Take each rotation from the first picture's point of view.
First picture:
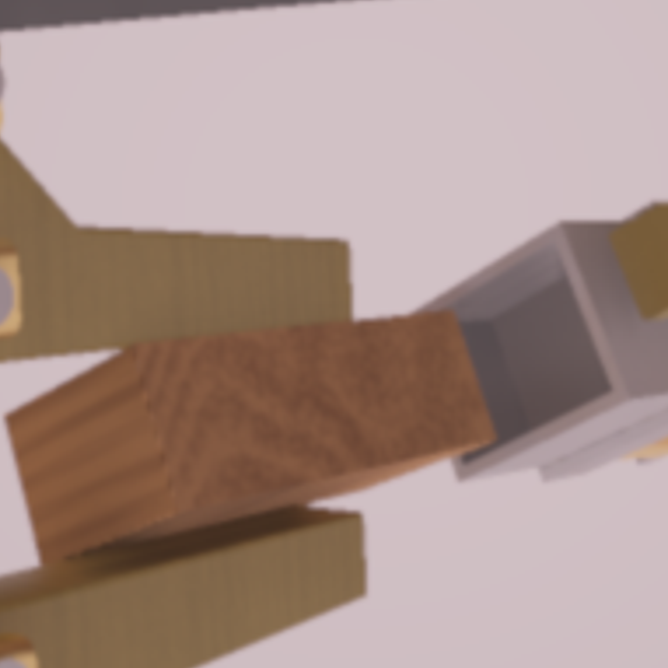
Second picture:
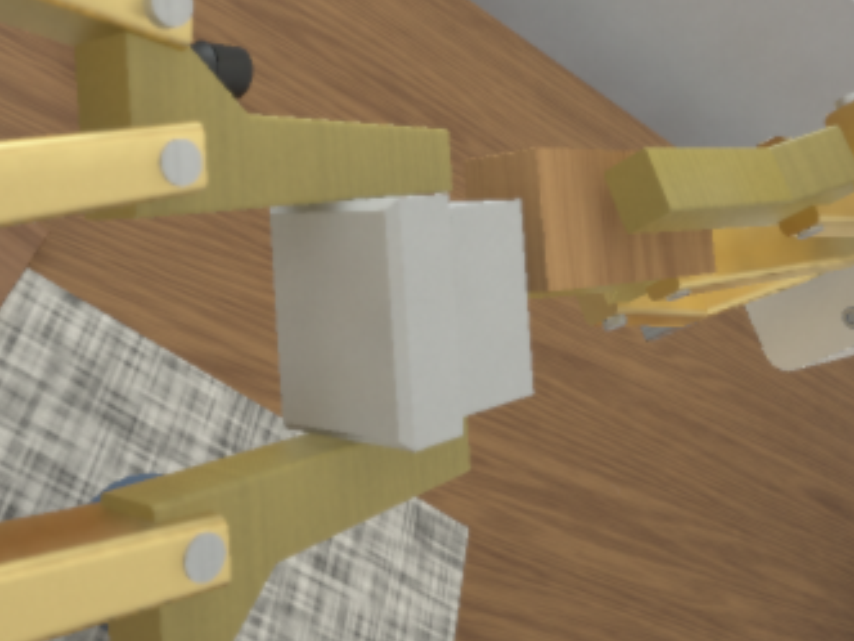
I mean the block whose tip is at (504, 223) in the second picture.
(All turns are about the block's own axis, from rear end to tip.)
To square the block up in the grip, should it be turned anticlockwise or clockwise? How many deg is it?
19° clockwise
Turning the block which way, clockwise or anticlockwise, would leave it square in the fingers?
Clockwise
